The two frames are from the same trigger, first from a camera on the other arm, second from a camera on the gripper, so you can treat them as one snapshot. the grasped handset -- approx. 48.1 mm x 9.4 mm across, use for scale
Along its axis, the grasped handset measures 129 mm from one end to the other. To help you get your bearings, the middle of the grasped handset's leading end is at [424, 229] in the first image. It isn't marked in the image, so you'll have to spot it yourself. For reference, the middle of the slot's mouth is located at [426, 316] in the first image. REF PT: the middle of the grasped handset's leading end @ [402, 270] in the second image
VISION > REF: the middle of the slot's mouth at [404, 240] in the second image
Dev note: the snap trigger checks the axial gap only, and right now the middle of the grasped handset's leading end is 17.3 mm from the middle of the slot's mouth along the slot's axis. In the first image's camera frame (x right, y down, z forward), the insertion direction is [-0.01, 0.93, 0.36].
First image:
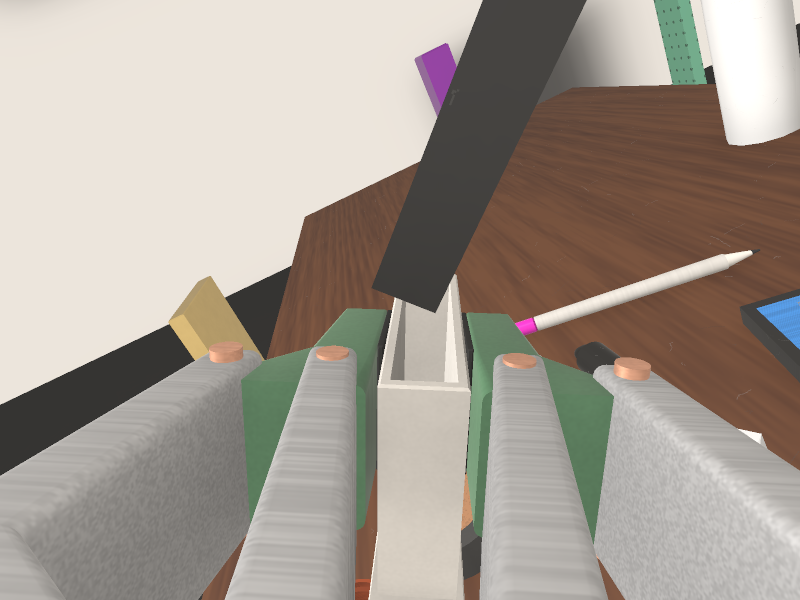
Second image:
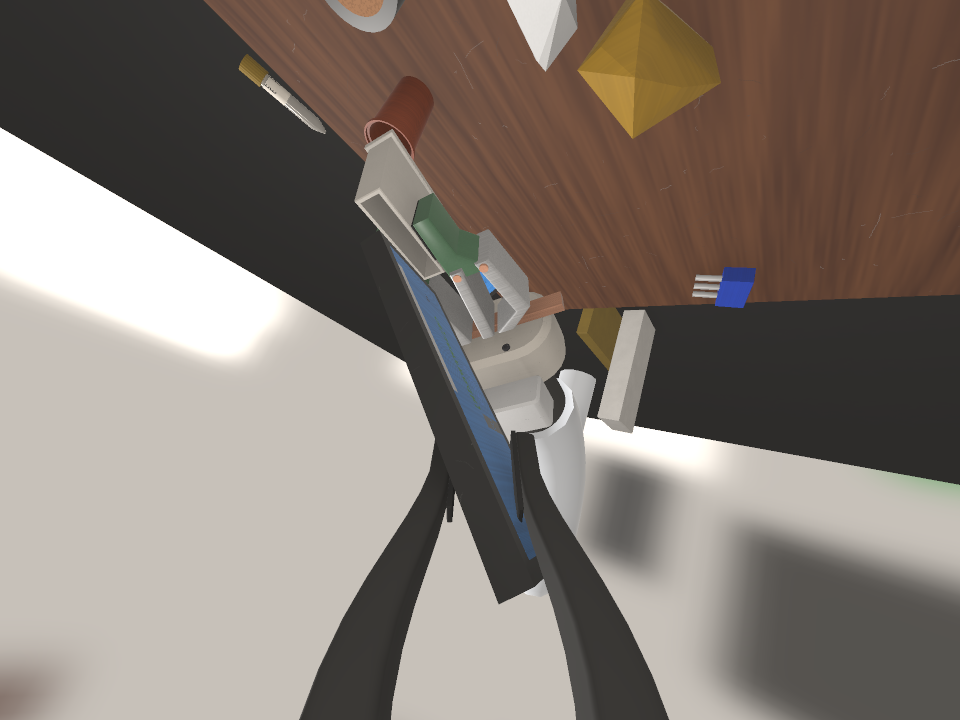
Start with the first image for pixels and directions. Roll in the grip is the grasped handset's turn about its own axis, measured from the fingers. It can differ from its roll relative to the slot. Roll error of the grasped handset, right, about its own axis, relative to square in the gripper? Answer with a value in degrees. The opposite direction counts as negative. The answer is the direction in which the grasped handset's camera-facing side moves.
+23

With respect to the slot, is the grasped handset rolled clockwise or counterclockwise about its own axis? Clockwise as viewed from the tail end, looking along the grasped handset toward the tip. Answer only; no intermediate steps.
Clockwise

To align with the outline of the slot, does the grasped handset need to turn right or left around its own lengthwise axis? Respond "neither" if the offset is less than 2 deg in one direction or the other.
Right

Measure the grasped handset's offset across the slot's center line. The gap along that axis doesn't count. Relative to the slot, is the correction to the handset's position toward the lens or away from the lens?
Away from the lens

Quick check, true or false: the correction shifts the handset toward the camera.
False

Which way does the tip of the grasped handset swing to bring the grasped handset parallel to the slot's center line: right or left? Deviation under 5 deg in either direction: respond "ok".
Right

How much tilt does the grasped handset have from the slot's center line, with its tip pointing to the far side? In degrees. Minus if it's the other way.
+12

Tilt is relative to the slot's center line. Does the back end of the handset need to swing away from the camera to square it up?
Yes
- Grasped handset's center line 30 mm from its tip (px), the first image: [498, 53]
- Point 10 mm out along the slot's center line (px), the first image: [428, 266]
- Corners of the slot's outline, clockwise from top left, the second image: [360, 203], [378, 193], [440, 271], [424, 277]
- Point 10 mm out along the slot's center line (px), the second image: [402, 255]
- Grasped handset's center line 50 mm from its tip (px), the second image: [440, 357]
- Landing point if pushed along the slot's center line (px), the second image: [406, 245]
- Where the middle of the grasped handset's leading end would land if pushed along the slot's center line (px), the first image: [421, 321]
